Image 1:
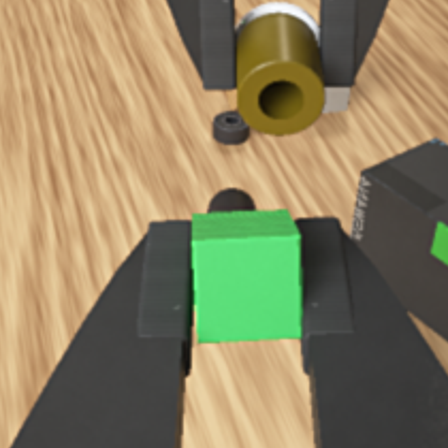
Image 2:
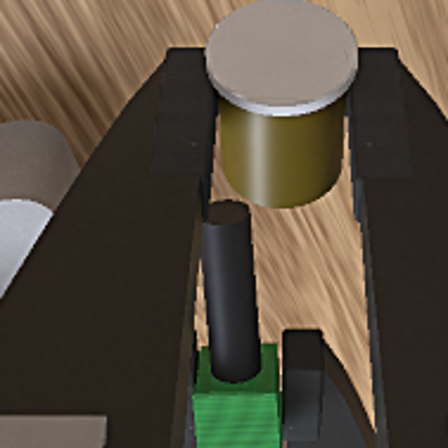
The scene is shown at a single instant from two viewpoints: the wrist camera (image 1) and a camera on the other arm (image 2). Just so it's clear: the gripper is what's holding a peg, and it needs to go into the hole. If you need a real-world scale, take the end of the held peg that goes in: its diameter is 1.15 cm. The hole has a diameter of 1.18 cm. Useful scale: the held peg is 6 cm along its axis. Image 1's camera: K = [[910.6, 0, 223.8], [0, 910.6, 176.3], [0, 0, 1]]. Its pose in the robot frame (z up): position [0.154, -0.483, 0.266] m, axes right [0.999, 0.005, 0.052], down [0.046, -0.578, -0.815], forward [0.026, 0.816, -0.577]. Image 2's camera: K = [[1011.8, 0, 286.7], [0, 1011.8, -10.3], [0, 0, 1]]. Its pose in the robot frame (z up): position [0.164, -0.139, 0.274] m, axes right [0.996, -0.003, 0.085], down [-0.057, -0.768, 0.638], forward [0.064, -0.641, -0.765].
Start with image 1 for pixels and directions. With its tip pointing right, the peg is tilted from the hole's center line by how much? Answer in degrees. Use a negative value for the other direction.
-4
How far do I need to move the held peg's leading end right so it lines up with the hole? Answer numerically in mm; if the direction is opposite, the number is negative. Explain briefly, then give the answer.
Tip at (231, 212), hole at (281, 100)
Gap along the axis ≈ 30.9 mm
Pushed straight in, it lands at (231, 136)
Its miss has a component of 50.6 px left
Scale that way ≈ 3.9 px/mm
Offset = 50.6 / 3.9 = 13.0 mm
Final answer: 13.0
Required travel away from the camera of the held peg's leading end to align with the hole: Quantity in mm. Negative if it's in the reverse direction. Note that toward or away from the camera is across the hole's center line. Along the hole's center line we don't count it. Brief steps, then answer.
Image 1: tip at (231, 212), hole at (281, 100)
Image 2: tip at (223, 212), hole at (282, 160)
Let g be the gap along the axis, d the offset away from image 1's camera, and s the offset to the right in image 1
s ≈ -12.9 mm
In image 1 it looks 24.9 mm out along the axis: 0.53 g + 0.84 d + 0.04 s = 24.9
In image 2 it looks 10.9 mm out along the axis: 0.63 g - 0.78 d + 0.02 s = 10.9
Solving: g = 31.0 mm, d = 10.7 mm
Final answer: -10.7
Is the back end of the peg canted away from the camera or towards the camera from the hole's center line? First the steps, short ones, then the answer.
If it were straight, the peg would be seen about 39° from end-on
It's seen about 13° from end-on
Its back end leans 39 - 13 = 26° towards the camera, so its tip points away from the camera
Final answer: Towards
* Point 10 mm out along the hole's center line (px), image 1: (282, 122)
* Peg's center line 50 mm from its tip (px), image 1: (245, 274)
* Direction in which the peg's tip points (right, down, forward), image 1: [-0.04, -0.19, 0.98]
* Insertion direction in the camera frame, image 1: [0.01, -0.60, 0.80]
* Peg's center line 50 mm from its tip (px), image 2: (240, 411)
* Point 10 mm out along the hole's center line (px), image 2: (282, 193)
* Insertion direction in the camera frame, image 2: [0.00, -0.75, -0.66]
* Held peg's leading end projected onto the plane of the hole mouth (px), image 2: (216, 116)
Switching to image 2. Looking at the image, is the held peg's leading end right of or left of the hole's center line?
Left
